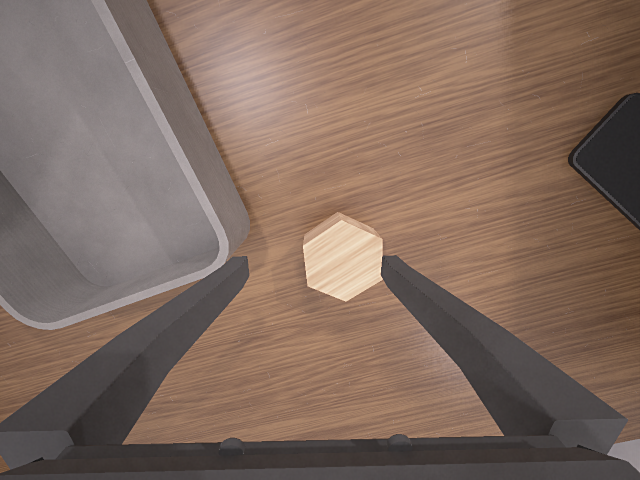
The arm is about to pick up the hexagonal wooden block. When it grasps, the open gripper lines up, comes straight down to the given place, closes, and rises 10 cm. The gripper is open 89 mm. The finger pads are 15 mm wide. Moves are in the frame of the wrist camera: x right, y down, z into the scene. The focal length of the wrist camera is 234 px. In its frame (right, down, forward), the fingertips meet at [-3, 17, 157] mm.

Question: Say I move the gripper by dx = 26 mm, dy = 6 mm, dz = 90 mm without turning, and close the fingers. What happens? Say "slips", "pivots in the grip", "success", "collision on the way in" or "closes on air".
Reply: success

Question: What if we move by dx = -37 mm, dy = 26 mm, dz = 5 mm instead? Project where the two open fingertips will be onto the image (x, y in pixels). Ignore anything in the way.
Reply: [196, 303] and [325, 302]

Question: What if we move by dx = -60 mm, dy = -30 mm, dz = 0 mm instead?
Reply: [157, 221] and [291, 221]

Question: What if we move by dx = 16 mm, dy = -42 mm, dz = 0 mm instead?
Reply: [273, 204] and [405, 203]

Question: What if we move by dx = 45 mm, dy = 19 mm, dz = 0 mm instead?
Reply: [316, 295] and [448, 293]

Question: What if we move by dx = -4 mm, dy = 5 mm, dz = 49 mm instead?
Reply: [261, 265] and [362, 264]

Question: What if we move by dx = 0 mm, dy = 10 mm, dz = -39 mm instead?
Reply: [225, 295] and [401, 293]

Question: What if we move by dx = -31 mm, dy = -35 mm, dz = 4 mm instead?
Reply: [204, 214] and [335, 213]

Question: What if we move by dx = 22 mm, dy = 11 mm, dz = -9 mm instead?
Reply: [278, 285] and [418, 284]
